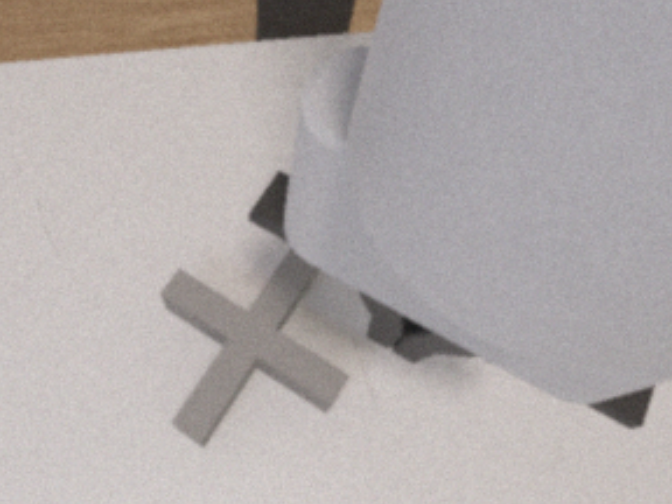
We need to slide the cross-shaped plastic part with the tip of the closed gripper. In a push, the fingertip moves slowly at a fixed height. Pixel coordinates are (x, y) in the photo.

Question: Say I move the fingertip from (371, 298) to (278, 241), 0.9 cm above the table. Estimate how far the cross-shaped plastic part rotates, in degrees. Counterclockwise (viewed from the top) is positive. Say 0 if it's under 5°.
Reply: 32
